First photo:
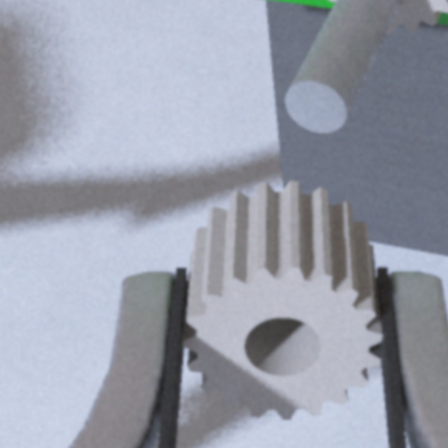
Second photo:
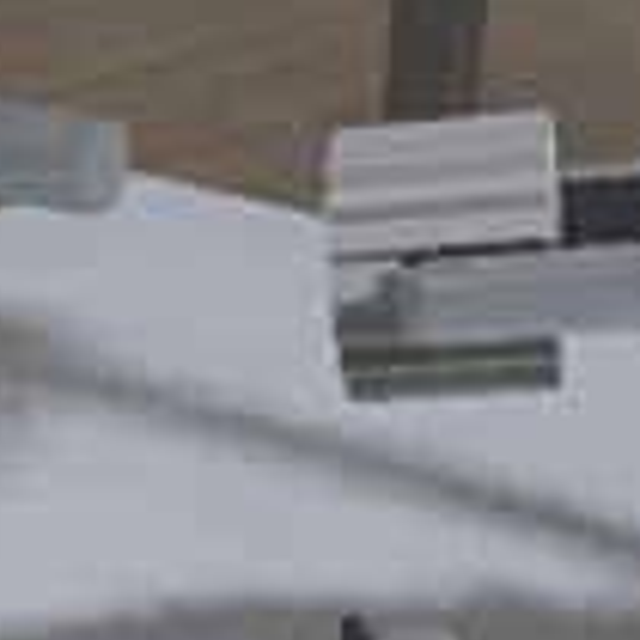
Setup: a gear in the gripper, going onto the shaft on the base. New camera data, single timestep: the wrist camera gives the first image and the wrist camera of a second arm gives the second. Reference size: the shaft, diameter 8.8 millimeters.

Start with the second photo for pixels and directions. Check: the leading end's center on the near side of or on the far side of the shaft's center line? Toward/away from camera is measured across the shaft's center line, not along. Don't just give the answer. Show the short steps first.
The second photo: leading end at (344, 268), shaft at (105, 168)
The first photo: leading end at (282, 257), shaft at (315, 107)
Let g be the gap along the axis, d the offset away from the second photo's camera, and s the offset downward in the second photo
s ≈ 5.2 mm
In the second photo it looks 22.0 mm out along the axis: 0.87 g + 0.49 d - 0.01 s = 22.0
In the first photo it looks 4.9 mm across the axis (right is positive): 1.0 d + 0.09 s = 4.9
Solving: g = 22.9 mm, d = 4.4 mm
Answer: Far side
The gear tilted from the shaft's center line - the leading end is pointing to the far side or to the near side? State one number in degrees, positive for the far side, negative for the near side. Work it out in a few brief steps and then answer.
If it were straight, the gear would be seen about 67° from end-on
It's seen about 83° from end-on
Its tail end leans 83 - 67 = 16° to the far side, so its leading end points to the near side
Answer: -16
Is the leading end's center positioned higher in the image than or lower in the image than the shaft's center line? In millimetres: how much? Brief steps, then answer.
Leading end at (344, 268), shaft at (105, 168)
Gap along the axis ≈ 22.8 mm
Pushed straight on, it lands at (118, 229)
Its miss has a component of 57.7 px toward the bottom of the picture
Scale that way ≈ 11.17 px/mm
Offset = 57.7 / 11.17 = 5.2 mm
Answer: Lower, 5.2 mm
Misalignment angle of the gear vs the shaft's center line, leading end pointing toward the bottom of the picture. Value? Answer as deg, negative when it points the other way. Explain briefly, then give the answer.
Leading end at (344, 268)
10 mm back along its center line: (461, 258)
If it were straight, that would be at (452, 287)
The difference has a component of 29.2 px toward the top of the picture
At about 11.92 px/mm, that's 29.2 / 11.92 = 2.4 mm
Its tail end leans asin(2.4 / 10) = 14° that way, so its leading end points toward the bottom of the picture
Answer: 14
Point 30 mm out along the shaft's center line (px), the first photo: (239, 257)
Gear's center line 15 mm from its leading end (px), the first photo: (282, 331)
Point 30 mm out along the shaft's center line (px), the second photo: (414, 217)
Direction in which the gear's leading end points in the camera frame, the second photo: [-0.96, 0.04, 0.29]
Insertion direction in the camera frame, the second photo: [-0.83, -0.24, 0.51]
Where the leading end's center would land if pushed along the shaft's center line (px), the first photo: (335, 145)
